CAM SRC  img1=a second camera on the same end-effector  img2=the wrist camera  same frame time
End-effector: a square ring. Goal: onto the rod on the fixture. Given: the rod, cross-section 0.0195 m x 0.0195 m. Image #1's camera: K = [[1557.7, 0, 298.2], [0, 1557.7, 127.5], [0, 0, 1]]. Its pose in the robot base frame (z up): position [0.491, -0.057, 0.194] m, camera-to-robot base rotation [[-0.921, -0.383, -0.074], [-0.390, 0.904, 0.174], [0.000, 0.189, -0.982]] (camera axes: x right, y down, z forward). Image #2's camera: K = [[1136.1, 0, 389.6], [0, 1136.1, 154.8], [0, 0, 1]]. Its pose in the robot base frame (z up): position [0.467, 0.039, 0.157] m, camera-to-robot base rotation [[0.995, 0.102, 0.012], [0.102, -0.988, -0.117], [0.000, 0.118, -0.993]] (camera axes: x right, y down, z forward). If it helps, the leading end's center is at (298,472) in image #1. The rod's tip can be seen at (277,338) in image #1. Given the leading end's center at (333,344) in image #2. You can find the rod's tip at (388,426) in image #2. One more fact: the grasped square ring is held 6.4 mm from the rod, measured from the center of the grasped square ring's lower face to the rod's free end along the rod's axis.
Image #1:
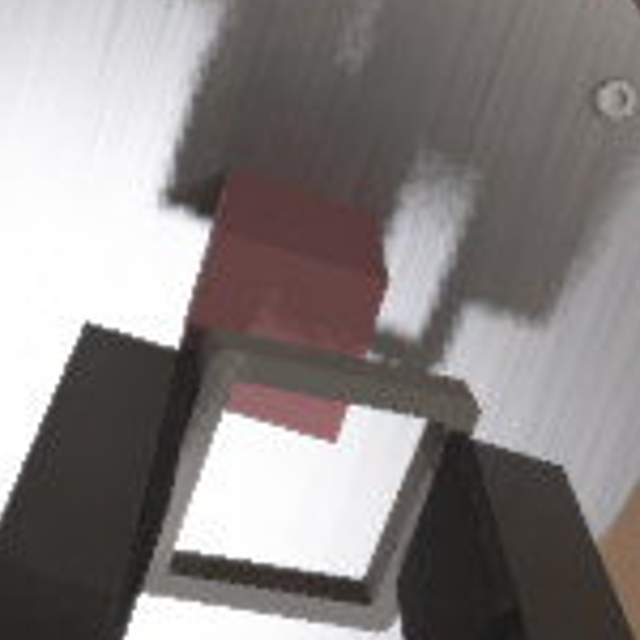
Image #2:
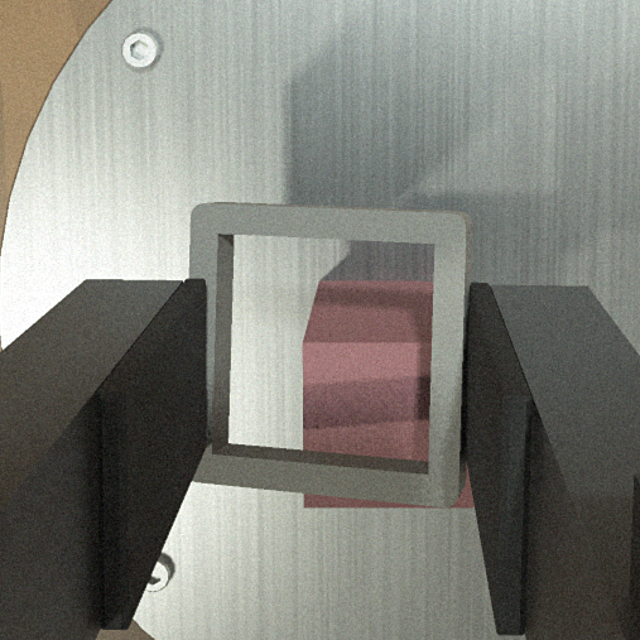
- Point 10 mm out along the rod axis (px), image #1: (275,370)
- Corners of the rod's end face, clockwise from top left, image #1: (216,229), (390,281), (336,444), (165,395)
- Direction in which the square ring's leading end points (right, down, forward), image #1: [-0.19, -0.36, 0.91]
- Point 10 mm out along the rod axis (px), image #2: (388,460)
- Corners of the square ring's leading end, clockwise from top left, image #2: (208,201), (474,211), (466,495), (201,469)
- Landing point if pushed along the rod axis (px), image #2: (336,328)
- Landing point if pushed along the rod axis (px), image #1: (298,448)
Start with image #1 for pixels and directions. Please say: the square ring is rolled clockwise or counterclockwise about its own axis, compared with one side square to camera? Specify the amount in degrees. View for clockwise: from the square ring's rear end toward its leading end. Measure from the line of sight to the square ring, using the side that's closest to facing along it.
Clockwise, 34.3°
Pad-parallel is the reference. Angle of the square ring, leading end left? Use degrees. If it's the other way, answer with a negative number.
13.4
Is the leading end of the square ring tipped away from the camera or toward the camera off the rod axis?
Toward
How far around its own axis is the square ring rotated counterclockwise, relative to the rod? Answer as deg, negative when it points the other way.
-0.7
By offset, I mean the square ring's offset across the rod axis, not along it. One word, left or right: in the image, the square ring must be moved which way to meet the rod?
left
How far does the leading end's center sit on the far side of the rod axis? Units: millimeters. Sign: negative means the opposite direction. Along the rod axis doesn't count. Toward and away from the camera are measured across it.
12.6
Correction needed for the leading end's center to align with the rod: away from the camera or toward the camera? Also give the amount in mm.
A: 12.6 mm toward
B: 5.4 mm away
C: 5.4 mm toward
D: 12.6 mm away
A
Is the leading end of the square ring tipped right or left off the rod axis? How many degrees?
Left, 10.9°
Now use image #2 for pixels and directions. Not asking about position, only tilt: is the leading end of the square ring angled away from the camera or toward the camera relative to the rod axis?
Away
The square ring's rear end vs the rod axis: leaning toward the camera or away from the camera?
Toward
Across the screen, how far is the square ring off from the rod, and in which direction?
6.7 mm to the left
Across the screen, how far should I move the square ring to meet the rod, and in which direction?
6.7 mm to the right
